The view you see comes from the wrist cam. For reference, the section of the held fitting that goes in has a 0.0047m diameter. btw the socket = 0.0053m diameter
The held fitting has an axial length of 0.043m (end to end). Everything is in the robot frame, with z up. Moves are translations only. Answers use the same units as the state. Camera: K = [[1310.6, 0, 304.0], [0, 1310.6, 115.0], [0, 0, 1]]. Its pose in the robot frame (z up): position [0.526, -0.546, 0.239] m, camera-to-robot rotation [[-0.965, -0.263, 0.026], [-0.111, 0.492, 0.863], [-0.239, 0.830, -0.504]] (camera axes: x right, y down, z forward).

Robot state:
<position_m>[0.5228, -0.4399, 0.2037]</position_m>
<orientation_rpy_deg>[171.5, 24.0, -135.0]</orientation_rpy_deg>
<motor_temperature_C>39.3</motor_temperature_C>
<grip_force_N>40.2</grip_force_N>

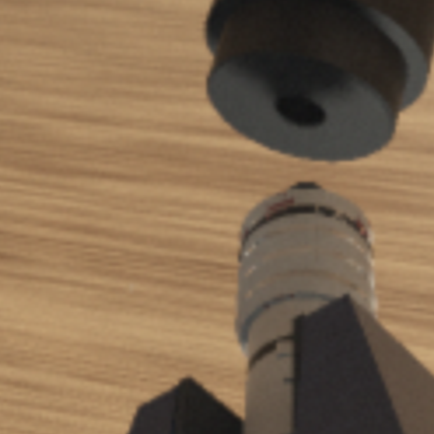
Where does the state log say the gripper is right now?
[0.5228, -0.4399, 0.2037]

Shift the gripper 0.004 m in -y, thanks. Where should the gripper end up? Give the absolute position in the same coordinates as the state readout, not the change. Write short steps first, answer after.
Now at [0.5228, -0.4399, 0.2037]
Move by [0.0000, -0.0040, 0.0000]
x: 0.5228 + 0.0000 = 0.5228
y: -0.4399 - 0.0040 = -0.4439
z: 0.2037 + 0.0000 = 0.2037
Answer: [0.5228, -0.4439, 0.2037]

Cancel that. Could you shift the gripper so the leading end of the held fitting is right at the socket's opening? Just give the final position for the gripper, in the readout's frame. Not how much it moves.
[0.5258, -0.4428, 0.1960]
